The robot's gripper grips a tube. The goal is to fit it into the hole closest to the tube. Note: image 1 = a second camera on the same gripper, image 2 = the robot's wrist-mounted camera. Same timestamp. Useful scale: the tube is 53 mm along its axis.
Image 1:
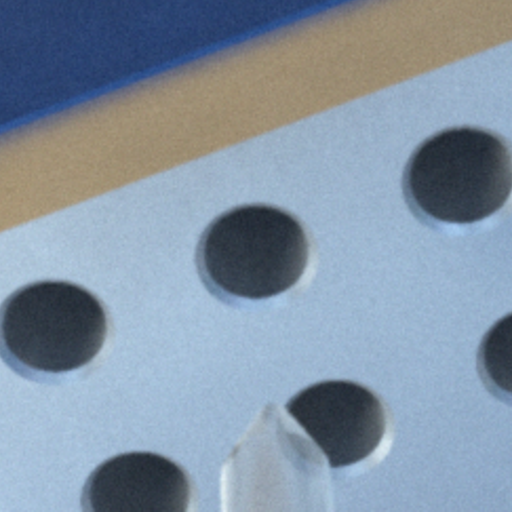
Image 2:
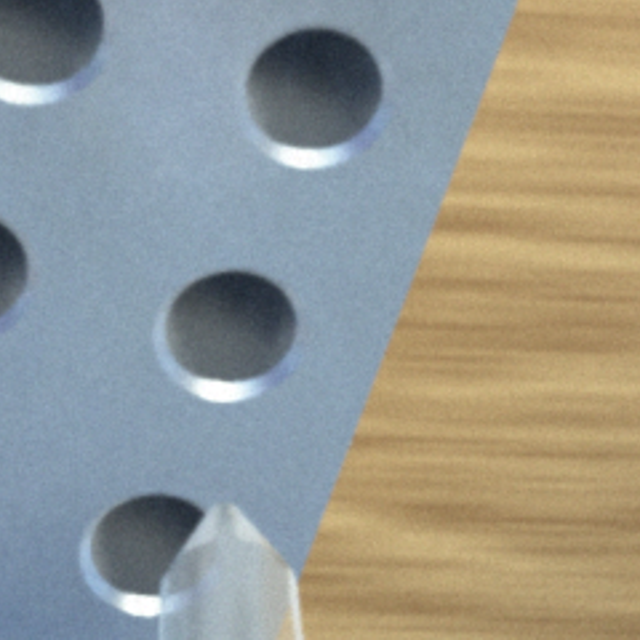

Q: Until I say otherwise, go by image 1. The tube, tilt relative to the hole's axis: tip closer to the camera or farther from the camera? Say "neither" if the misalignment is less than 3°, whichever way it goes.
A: neither
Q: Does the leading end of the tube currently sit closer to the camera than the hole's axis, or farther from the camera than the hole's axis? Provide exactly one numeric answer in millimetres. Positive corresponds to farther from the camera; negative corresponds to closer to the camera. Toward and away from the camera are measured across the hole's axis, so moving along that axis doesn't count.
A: +2.4
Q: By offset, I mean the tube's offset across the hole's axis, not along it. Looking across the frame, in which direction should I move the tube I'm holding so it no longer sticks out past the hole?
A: To the left.
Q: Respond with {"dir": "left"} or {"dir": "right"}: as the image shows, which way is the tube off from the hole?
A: {"dir": "right"}
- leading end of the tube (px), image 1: (272, 413)
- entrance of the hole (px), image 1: (256, 257)
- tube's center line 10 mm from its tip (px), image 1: (276, 483)
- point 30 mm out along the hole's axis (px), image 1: (264, 423)
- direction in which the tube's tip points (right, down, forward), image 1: [-0.05, -0.35, 0.93]
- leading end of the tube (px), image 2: (223, 516)
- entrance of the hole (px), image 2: (231, 334)
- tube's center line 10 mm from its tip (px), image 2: (229, 604)
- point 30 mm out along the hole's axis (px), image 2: (260, 565)
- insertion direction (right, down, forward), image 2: [-0.08, -0.37, 0.93]
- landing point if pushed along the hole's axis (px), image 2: (203, 328)
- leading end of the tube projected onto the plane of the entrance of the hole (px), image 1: (265, 276)
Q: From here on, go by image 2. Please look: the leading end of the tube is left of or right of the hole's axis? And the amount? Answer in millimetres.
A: left, 2.3 mm
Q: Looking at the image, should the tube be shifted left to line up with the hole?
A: No
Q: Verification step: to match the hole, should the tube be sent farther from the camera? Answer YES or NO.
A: YES
